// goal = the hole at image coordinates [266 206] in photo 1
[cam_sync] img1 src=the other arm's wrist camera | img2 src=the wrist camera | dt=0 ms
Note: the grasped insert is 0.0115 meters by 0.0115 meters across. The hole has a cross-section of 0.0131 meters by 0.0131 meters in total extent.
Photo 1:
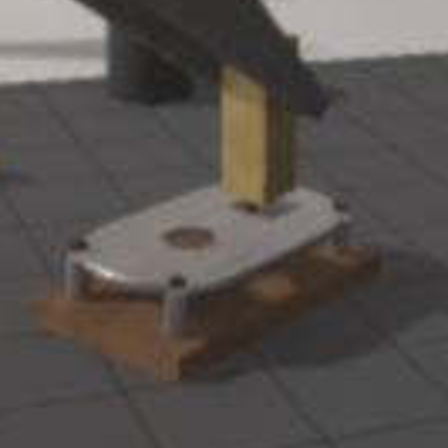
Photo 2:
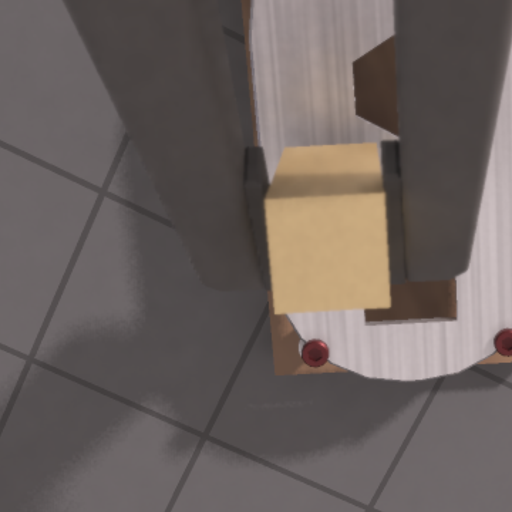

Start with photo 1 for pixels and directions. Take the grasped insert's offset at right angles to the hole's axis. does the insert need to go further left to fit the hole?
no
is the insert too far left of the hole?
yes
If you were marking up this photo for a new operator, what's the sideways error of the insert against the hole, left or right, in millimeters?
Left, 1.8 mm
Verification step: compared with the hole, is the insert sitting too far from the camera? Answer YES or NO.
NO
